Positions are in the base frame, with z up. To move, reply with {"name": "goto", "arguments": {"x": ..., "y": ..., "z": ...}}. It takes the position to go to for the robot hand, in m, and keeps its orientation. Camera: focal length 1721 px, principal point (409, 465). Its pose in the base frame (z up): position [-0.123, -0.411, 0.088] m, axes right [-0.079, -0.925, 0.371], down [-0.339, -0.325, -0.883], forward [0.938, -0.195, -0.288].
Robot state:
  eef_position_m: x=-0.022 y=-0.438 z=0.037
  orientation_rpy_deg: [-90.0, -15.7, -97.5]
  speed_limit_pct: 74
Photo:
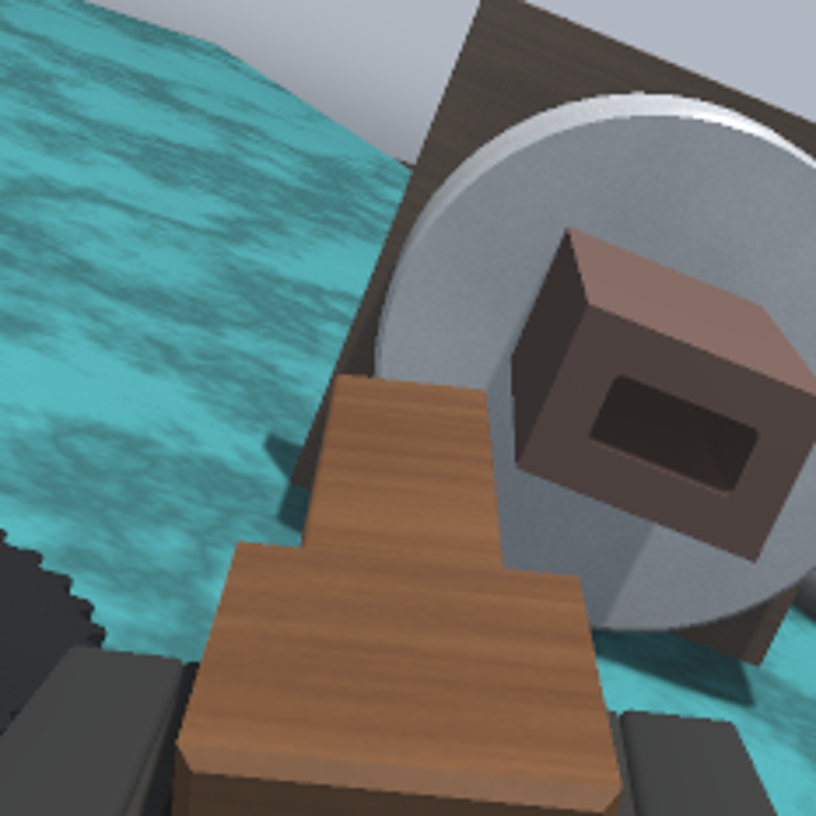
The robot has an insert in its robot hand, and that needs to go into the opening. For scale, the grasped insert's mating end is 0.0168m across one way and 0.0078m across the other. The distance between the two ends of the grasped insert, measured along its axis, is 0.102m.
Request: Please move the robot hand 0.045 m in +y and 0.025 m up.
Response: {"name": "goto", "arguments": {"x": -0.022, "y": -0.393, "z": 0.062}}
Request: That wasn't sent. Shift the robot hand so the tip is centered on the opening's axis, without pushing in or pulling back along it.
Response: {"name": "goto", "arguments": {"x": -0.026, "y": -0.466, "z": 0.046}}
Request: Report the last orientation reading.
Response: [-90.0, -15.7, -97.5]
